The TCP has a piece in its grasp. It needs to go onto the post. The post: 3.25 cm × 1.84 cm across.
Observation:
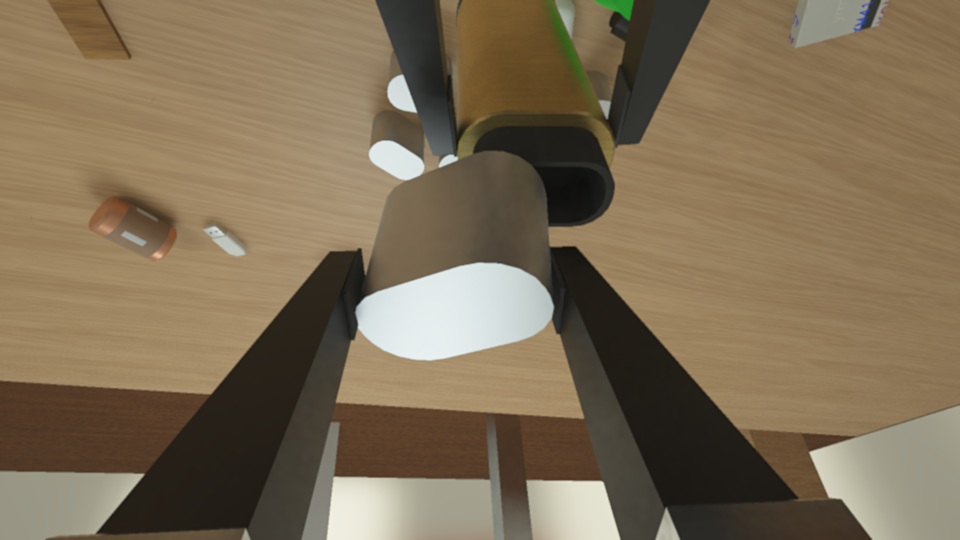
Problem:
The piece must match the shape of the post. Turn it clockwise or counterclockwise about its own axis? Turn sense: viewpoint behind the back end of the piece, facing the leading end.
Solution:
Clockwise
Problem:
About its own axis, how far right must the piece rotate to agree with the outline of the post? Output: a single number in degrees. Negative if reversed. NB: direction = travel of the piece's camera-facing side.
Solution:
28
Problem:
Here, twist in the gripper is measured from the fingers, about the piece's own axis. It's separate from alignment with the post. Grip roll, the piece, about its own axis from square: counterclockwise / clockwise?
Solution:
Counterclockwise
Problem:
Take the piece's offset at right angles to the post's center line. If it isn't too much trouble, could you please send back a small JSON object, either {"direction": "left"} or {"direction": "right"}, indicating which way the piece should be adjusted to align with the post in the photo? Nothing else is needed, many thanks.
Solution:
{"direction": "right"}
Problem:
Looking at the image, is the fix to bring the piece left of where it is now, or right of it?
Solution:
The fix is to bring it right.
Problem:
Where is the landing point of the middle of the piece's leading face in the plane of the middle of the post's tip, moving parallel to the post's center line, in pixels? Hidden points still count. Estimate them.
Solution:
(463, 200)
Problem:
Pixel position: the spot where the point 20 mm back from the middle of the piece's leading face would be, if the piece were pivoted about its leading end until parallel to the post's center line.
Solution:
(464, 268)
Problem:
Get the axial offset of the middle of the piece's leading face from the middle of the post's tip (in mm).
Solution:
1.9
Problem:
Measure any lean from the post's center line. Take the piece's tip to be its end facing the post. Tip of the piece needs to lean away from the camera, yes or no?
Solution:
Yes
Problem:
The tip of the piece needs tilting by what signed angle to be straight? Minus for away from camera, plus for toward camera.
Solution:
-2°
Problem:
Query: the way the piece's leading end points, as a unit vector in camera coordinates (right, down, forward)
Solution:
[0.05, -0.75, 0.67]
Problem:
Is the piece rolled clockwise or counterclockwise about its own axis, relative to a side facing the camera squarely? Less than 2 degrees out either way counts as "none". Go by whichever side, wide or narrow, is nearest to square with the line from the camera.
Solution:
Counterclockwise
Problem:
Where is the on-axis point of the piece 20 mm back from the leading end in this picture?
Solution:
(456, 271)
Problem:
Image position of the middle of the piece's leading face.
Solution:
(463, 206)
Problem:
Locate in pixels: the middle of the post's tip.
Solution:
(544, 196)
